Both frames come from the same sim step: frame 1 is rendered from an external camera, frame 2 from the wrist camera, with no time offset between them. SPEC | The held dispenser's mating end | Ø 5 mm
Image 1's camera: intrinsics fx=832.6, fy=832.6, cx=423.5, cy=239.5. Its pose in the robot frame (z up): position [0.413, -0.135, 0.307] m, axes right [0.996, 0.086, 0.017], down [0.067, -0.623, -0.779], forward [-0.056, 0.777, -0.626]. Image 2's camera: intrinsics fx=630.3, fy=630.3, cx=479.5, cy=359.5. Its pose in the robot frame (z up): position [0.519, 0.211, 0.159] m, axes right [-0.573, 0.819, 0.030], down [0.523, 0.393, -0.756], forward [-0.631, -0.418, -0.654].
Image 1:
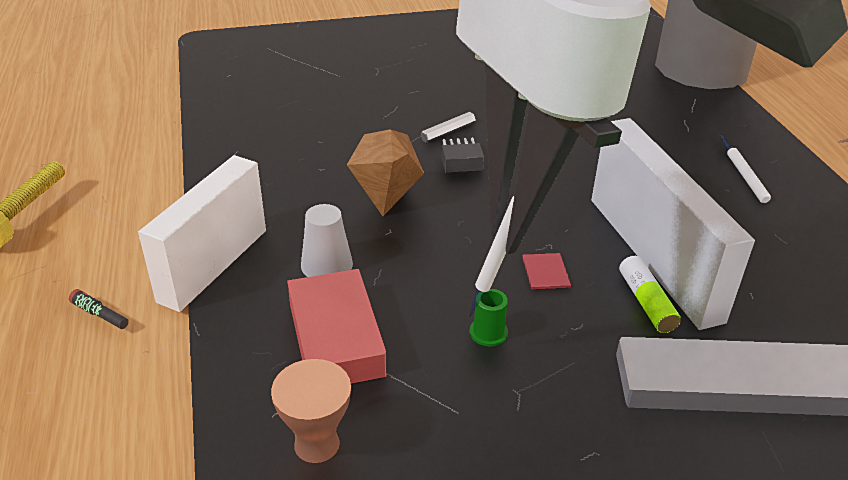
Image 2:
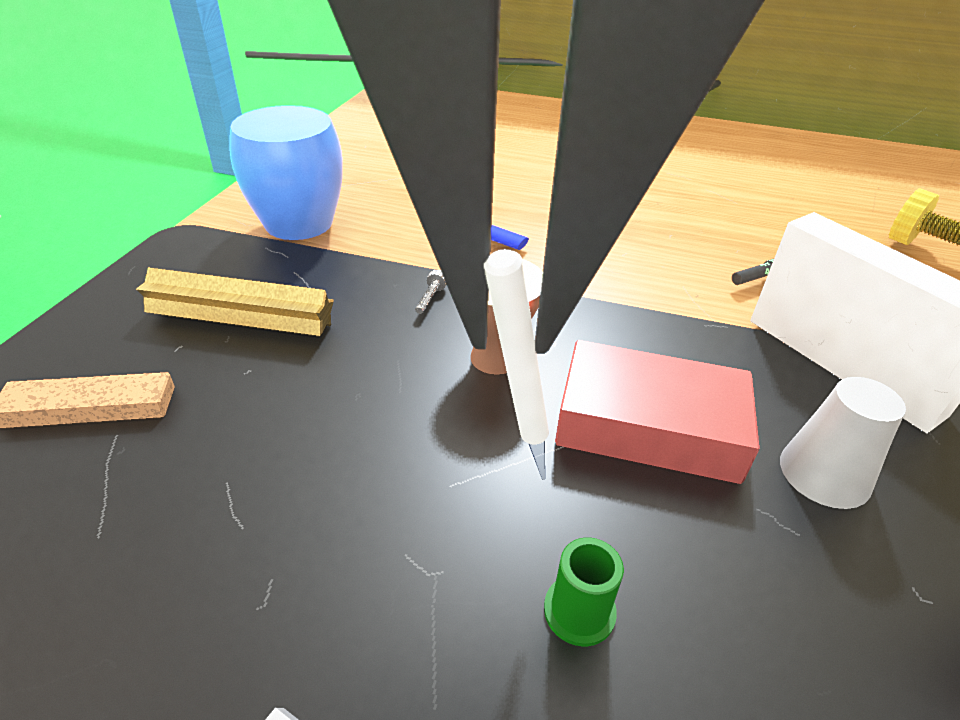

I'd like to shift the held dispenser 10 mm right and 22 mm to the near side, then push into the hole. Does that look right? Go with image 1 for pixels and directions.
Not yet. That move goes the wrong way. Swing the held dispenser's upper end 13.2° left and 4.7° to the far side, pivoting on its tip. Move the held dispenser 10 mm right and 22 mm to the far side. Then slide it straight in.
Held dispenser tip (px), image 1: (469,316)
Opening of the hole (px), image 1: (491,298)
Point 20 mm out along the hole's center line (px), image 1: (494,270)
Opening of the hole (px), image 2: (592,563)
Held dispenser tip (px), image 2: (543,478)
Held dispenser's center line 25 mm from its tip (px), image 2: (533,427)
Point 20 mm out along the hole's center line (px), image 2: (604,519)
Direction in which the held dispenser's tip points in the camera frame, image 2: [0.17, 0.65, 0.74]
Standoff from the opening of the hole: 8 mm
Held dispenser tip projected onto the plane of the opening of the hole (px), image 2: (540,495)
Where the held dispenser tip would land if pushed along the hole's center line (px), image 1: (468,327)
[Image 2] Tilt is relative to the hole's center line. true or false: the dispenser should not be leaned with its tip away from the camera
true
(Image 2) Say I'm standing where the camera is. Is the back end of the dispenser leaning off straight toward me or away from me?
Toward
